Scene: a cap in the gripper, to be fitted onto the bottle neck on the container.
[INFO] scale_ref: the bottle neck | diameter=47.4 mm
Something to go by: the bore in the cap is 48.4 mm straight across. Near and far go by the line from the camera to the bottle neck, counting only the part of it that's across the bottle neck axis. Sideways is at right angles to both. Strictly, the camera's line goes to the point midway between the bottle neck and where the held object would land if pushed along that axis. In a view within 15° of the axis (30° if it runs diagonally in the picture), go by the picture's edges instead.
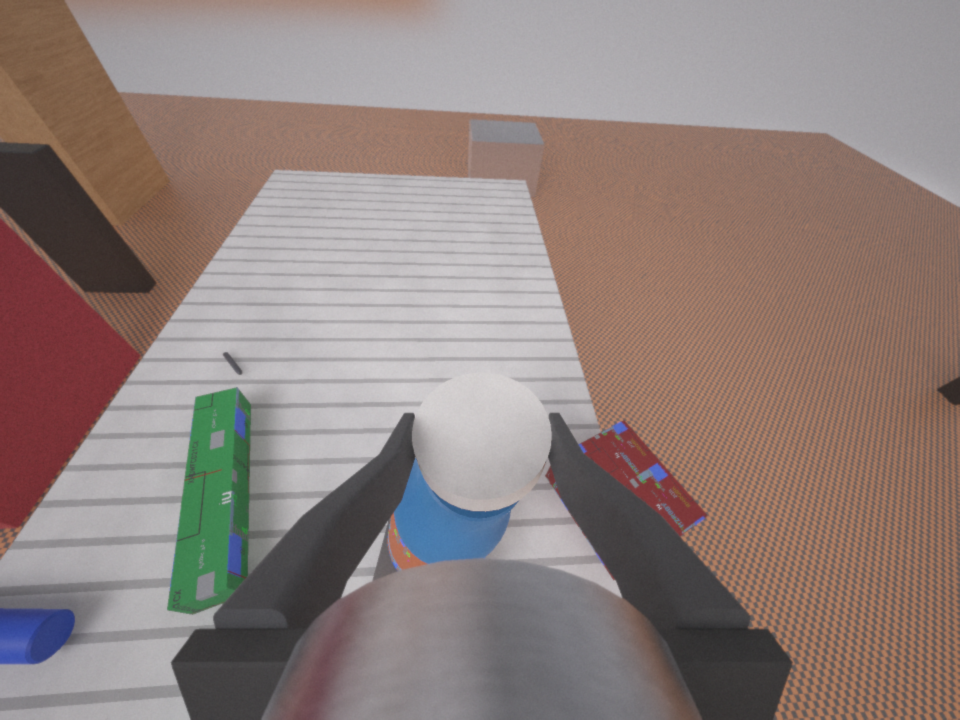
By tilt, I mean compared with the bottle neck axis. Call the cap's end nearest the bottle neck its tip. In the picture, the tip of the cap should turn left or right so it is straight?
left

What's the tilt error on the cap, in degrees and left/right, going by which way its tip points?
12° right

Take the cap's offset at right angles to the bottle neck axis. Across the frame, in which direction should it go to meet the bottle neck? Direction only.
right

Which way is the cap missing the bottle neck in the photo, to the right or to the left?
It's missing it to the left.
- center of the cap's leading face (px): x=481, y=443
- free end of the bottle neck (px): x=476, y=462
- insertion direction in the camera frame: [-0.24, 0.61, 0.75]
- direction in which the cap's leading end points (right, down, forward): [0.00, 0.63, 0.77]
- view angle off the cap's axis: 25 degrees
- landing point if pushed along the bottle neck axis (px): x=471, y=461
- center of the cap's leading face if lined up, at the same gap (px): x=486, y=445
